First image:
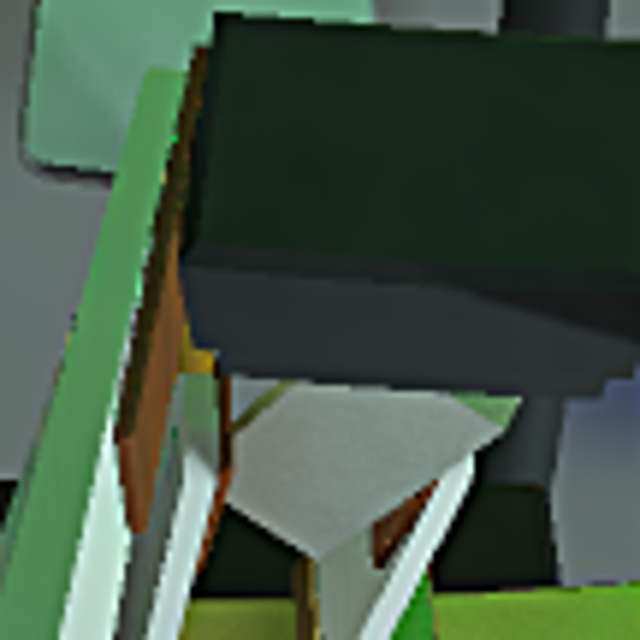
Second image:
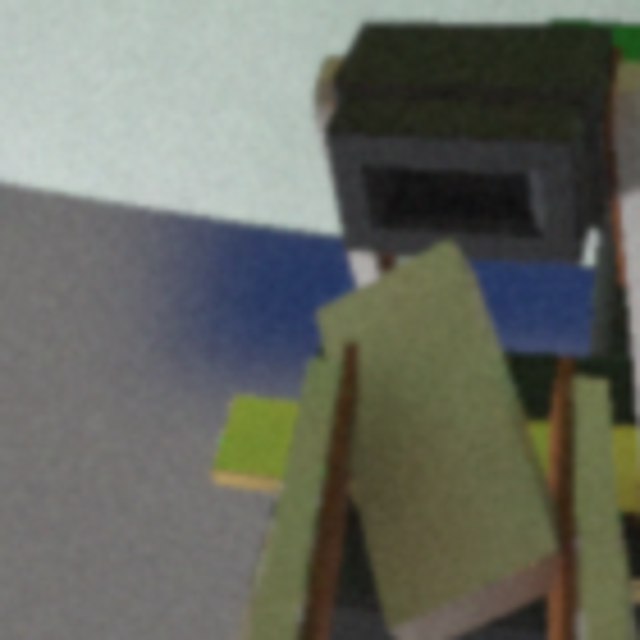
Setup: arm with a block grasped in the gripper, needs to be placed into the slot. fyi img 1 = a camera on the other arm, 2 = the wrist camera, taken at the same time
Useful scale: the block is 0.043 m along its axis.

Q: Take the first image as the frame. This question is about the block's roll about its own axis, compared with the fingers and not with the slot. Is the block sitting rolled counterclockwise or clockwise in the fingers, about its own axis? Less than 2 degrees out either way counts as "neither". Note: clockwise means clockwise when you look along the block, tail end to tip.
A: counterclockwise
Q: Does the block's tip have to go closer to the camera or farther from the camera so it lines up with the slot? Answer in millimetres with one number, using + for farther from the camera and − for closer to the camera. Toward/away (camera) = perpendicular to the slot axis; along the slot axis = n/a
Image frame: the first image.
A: -1.3
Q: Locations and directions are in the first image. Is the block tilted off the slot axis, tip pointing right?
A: yes
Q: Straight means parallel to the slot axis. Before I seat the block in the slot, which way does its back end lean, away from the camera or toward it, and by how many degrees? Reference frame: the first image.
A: Toward the camera, by 5 degrees.
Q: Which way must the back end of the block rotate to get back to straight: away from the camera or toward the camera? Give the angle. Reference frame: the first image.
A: Away from the camera, 5°
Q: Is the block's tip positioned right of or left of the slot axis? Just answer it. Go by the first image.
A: right
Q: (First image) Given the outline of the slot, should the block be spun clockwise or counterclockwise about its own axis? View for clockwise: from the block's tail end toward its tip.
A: clockwise
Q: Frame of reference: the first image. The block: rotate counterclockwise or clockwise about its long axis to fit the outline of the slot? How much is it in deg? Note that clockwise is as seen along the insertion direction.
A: 22 degrees clockwise
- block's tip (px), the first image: (439, 362)
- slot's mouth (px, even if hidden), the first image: (417, 291)
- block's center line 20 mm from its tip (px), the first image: (349, 434)
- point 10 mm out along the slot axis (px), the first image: (414, 337)
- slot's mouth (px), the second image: (452, 200)
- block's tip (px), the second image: (393, 289)
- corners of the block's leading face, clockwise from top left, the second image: (316, 310), (449, 238), (471, 267), (340, 337)
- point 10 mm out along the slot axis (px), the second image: (434, 251)
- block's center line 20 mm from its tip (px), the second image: (431, 420)
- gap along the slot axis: 18.6 mm
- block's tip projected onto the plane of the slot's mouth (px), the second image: (432, 191)
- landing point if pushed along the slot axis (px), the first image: (447, 280)
